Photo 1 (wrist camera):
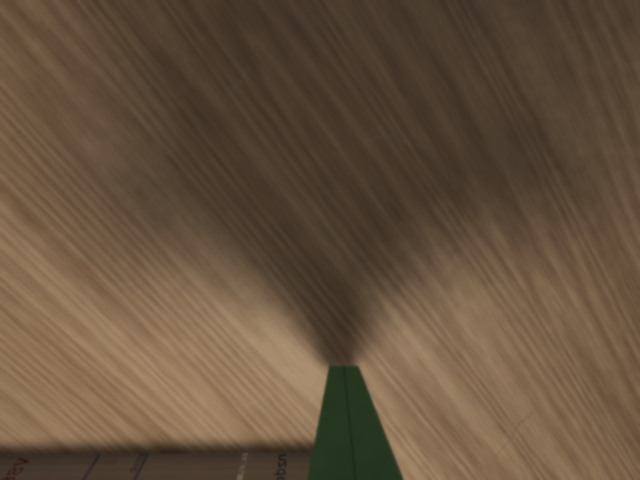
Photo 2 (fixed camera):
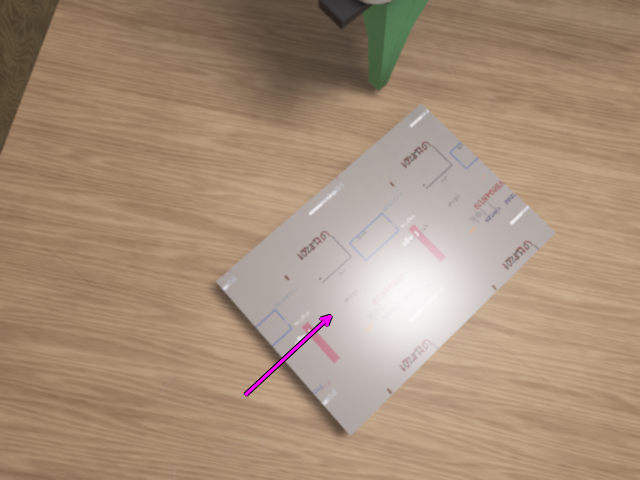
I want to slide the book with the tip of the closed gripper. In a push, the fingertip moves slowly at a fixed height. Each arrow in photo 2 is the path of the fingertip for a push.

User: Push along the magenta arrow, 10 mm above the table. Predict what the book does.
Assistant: It slides along with almost no turn.

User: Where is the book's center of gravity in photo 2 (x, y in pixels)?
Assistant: (386, 259)
